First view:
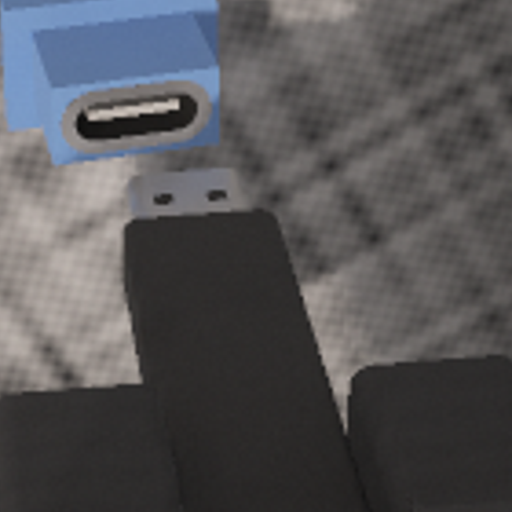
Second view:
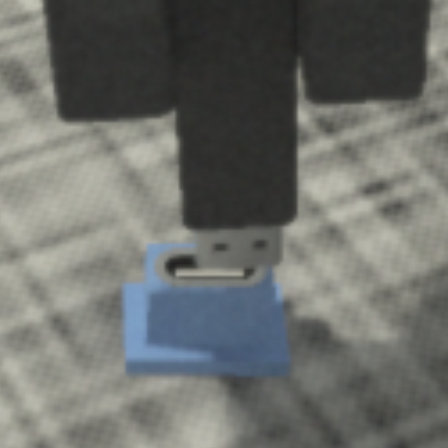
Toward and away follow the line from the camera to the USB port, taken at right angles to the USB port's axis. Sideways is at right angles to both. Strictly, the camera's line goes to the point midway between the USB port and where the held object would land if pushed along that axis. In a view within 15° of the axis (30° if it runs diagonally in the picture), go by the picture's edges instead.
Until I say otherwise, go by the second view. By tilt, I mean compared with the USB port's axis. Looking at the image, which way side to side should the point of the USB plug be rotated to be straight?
Left

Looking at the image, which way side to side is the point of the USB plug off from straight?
Right

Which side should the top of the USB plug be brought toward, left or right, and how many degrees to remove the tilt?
Right, 6°

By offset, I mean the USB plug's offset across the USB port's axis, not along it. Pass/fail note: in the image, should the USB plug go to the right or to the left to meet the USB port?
To the left

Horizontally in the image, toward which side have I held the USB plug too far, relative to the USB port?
The right.

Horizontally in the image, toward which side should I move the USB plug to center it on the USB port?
The left.

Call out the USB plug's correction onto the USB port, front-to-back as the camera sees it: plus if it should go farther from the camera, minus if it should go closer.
+2.7 mm

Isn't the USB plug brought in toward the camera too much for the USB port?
Yes

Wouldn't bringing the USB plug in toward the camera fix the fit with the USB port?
No
